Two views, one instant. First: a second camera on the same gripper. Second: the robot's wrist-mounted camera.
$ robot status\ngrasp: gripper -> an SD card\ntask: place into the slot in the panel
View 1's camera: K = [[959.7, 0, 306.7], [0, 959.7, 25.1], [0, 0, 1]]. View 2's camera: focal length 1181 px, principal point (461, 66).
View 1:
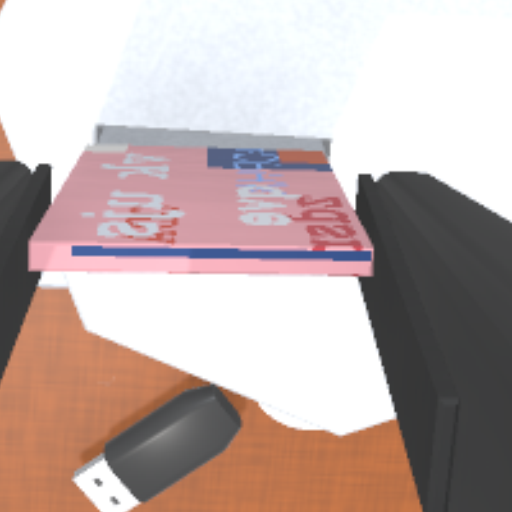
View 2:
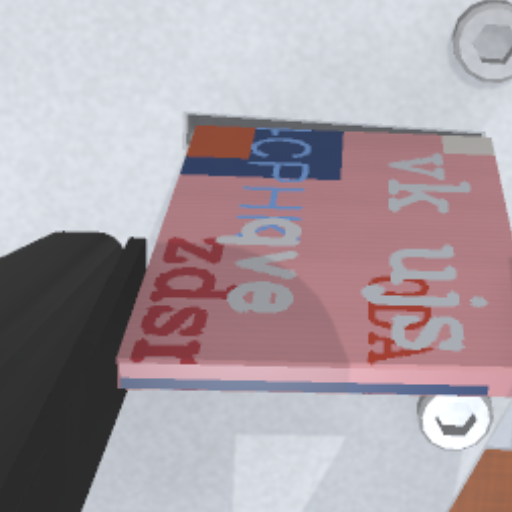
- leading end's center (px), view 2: (345, 141)
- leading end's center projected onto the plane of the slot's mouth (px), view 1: (206, 150)
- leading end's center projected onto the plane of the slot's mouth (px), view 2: (345, 134)

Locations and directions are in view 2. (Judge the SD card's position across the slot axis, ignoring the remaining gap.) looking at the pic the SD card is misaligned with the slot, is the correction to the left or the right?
to the left

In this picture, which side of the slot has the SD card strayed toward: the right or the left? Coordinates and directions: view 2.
It has strayed toward the right.
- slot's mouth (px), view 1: (214, 146)
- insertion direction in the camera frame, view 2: [-0.08, -0.25, 0.97]

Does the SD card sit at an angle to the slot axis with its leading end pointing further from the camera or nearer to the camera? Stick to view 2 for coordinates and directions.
nearer
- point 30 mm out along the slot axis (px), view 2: (325, 295)
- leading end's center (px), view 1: (206, 157)
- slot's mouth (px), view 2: (335, 140)

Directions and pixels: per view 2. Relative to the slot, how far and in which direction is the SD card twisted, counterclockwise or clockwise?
It's twisted 2° counterclockwise.

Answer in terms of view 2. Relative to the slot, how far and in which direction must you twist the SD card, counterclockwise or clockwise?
Twist it 2° clockwise.
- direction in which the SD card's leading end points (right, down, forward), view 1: [-0.10, -0.09, 0.99]
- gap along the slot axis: 1.9 mm
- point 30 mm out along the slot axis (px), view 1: (210, 281)
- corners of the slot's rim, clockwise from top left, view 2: (186, 115), (482, 135), (479, 164), (185, 146)
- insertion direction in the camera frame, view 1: [-0.09, -0.21, 0.97]
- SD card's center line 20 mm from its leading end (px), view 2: (337, 269)
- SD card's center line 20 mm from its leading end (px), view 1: (204, 211)

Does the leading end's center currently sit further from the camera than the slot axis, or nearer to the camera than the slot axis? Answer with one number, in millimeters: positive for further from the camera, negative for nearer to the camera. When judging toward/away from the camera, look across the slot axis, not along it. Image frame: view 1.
0.5
